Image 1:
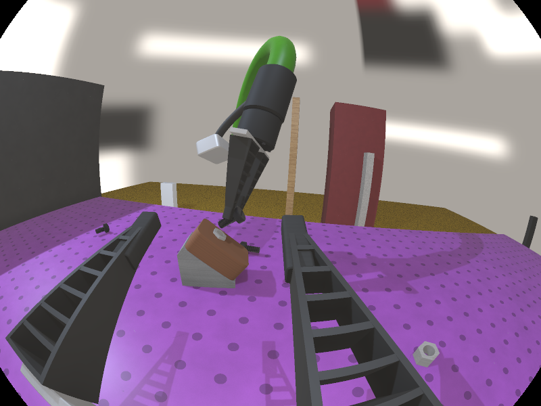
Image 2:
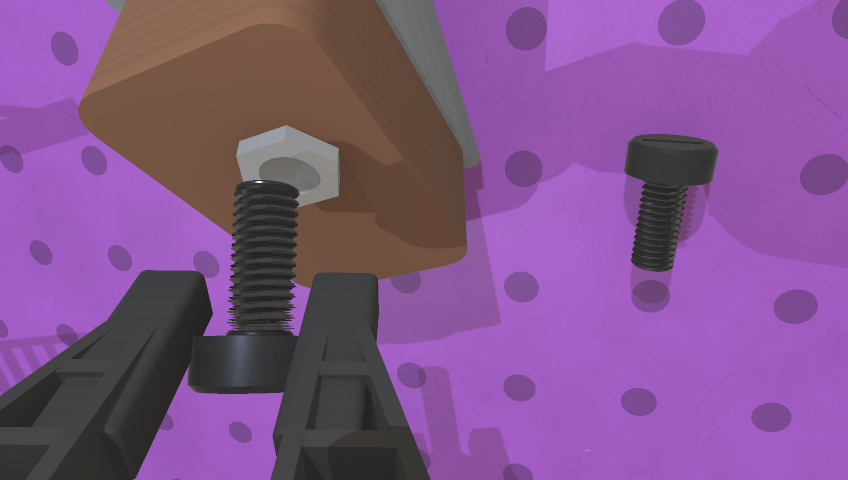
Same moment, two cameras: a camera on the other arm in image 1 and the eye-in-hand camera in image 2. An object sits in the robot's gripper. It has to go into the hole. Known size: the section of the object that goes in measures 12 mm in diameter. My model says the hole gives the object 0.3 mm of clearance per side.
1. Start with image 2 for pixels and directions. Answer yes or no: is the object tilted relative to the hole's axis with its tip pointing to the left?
yes

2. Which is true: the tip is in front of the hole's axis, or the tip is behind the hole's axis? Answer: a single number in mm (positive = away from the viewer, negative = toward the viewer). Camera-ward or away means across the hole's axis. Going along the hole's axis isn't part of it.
-7.3

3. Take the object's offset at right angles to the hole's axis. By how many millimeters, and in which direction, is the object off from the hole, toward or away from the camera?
7.3 mm toward the camera

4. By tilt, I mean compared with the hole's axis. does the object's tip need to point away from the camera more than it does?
yes

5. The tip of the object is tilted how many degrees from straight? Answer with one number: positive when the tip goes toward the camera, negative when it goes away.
+19°

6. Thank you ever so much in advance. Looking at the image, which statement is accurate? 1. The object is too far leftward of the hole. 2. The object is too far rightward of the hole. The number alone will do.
1

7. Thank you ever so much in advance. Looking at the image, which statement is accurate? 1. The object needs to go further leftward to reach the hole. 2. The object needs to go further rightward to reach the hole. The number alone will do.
2
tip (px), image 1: (220, 224)
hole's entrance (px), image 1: (220, 233)
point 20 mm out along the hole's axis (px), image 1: (229, 223)
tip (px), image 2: (267, 188)
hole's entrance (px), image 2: (289, 176)
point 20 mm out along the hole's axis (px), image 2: (276, 260)
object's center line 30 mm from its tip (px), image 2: (259, 352)
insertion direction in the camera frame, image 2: [0.00, -0.85, 0.53]
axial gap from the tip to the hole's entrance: 9.2 mm
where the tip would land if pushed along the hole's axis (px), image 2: (274, 150)
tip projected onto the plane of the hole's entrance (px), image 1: (216, 229)

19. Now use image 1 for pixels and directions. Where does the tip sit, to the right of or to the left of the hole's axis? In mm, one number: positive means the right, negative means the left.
-8.2
